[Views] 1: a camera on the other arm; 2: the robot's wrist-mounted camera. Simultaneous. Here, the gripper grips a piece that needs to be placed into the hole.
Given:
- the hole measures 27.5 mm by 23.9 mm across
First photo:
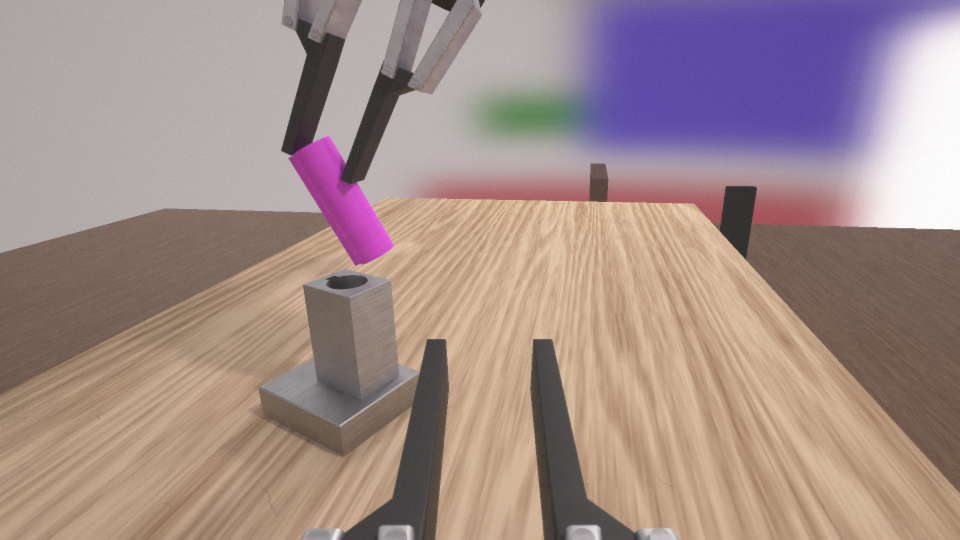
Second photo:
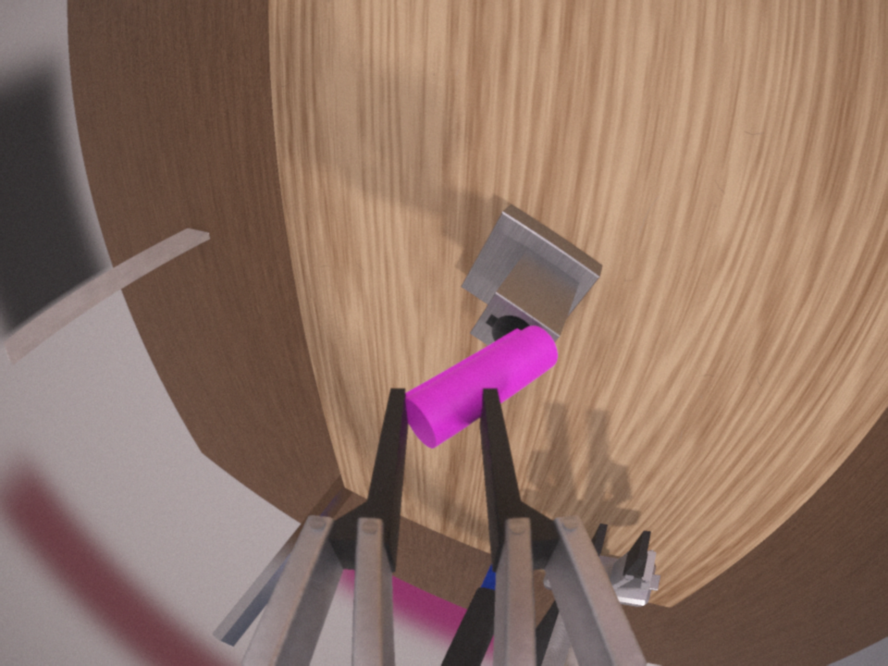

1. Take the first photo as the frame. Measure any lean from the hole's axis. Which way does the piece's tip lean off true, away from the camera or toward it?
Toward
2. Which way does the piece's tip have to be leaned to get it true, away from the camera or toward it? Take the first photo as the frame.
Away
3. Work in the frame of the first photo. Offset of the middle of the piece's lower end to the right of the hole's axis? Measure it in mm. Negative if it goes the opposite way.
19
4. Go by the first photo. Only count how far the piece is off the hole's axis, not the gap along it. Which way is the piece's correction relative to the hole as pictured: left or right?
Left
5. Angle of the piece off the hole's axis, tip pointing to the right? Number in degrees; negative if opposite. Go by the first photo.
24.8
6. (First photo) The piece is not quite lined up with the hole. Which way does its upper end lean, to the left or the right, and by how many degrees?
To the left, 24.8°
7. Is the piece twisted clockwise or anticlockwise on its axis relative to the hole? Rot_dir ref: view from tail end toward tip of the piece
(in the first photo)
Anticlockwise
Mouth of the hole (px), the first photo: [347, 281]
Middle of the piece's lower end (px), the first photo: [377, 254]
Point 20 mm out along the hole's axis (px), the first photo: [343, 249]
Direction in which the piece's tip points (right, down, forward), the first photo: [0.46, 0.85, 0.28]
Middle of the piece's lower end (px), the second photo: [539, 347]
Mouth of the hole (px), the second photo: [512, 335]
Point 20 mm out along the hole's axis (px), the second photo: [500, 356]
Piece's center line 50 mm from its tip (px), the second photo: [459, 398]
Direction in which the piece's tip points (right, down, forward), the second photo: [0.78, -0.40, 0.48]
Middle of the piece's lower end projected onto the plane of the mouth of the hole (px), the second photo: [546, 331]
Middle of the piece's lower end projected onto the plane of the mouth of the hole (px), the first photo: [379, 278]
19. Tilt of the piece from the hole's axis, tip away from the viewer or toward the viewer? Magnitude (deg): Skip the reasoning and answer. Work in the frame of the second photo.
Toward, 10.3°
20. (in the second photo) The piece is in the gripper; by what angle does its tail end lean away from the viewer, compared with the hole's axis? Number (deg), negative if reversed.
10.3
